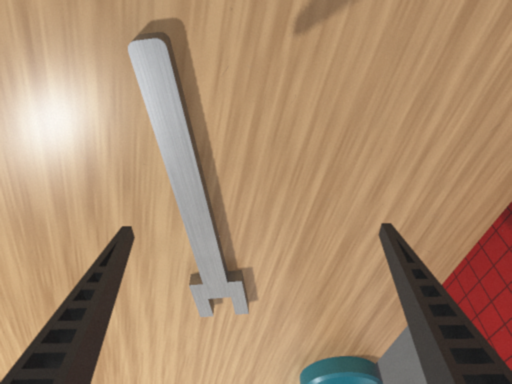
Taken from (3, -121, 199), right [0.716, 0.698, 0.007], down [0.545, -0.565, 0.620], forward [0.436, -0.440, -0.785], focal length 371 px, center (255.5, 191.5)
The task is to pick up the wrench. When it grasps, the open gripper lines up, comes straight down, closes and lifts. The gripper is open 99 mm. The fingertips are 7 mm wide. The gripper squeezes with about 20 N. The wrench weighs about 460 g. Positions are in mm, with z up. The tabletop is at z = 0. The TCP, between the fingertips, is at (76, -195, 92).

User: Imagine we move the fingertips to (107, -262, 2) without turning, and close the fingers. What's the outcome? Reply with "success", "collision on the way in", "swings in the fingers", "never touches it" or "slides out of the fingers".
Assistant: success

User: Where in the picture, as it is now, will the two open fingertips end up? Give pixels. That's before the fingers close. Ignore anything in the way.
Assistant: (150, 213) and (291, 211)

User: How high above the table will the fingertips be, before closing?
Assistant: 2 mm
